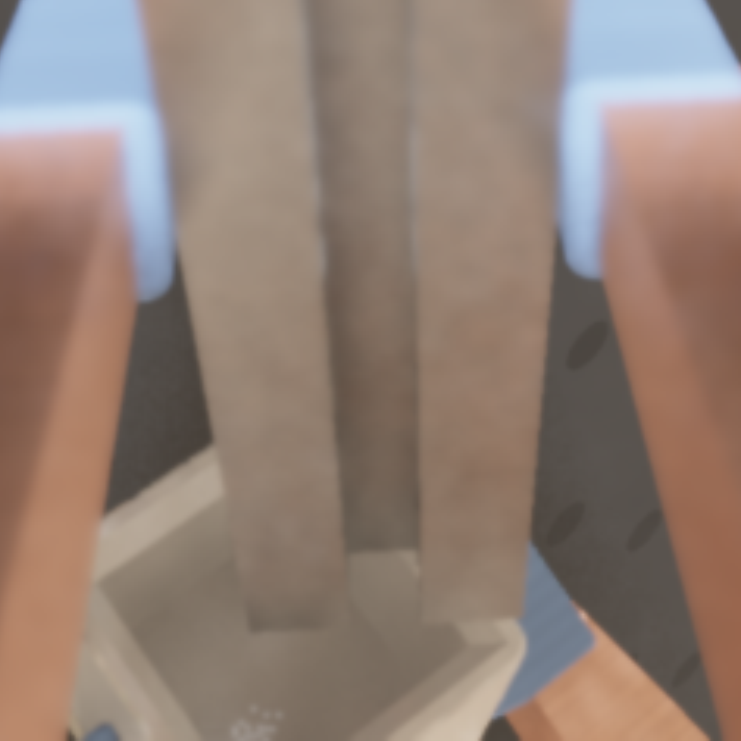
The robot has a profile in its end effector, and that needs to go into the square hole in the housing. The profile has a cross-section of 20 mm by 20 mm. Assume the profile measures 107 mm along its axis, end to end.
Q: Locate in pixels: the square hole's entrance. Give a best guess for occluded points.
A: (285, 604)
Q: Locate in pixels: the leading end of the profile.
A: (379, 495)
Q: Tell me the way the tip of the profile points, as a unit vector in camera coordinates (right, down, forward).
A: [0.02, 0.66, 0.75]
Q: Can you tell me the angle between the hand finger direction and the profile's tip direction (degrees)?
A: 57.7°
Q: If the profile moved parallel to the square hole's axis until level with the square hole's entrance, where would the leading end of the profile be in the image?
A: (362, 551)
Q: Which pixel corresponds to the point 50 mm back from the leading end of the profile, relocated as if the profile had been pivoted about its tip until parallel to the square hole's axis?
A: (485, 154)
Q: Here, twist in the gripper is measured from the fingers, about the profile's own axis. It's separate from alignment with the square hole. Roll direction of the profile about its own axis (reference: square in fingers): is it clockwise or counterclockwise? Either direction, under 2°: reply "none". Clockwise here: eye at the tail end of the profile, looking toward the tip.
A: none
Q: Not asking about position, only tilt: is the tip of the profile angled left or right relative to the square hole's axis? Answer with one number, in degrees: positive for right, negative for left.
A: +8.4
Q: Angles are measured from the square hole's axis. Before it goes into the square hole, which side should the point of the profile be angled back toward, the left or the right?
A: It should be angled back toward the left.
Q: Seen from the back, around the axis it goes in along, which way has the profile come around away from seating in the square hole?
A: Clockwise
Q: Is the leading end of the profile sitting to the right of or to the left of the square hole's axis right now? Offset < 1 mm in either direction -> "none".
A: right
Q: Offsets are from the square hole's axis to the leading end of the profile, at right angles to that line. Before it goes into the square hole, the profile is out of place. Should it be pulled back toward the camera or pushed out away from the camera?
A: Pulled back
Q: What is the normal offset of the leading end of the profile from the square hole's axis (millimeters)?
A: 7.7 mm
